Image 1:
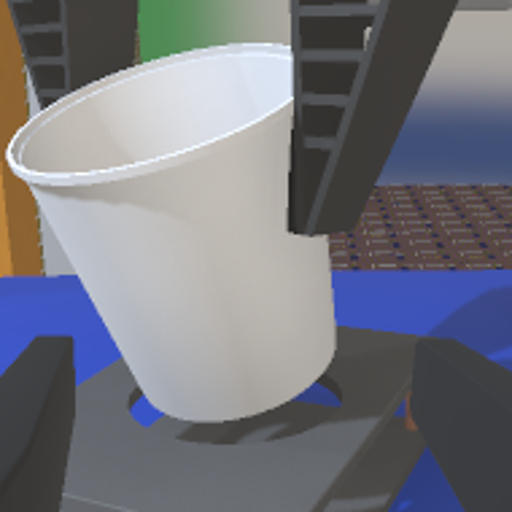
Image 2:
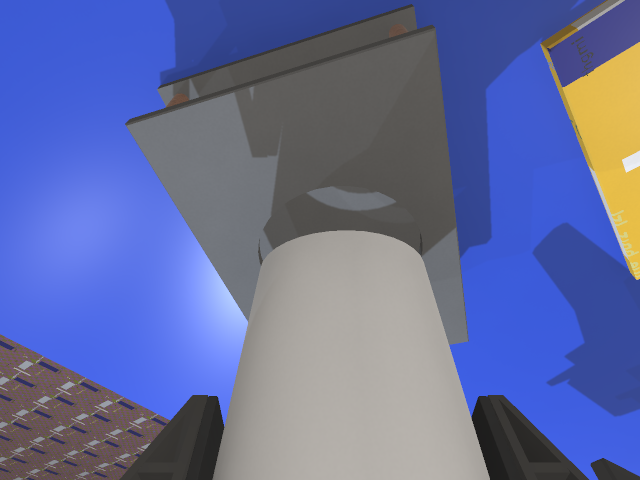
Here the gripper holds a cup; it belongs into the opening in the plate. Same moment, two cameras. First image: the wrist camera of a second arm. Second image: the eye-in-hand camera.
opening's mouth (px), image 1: (235,396)
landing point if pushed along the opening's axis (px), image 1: (238,394)
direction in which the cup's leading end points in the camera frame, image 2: [0.00, -0.84, 0.54]
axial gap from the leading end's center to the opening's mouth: 10.5 mm
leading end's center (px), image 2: (341,275)
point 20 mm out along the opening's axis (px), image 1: (232,319)
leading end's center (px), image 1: (237,355)
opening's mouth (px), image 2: (340,256)

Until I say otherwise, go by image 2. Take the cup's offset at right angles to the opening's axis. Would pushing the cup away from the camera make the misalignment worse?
No

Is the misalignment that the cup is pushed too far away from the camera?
No

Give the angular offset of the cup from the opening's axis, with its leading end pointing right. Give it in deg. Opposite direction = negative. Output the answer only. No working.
+1

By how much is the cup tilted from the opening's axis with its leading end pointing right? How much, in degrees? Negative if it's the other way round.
+1
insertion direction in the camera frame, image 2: [0.00, -0.63, 0.78]
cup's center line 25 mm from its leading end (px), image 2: (344,357)
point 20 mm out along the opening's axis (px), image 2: (342,301)

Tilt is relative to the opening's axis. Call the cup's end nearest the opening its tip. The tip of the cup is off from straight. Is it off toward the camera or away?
toward

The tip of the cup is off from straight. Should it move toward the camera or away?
away
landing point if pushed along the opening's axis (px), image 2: (340,253)
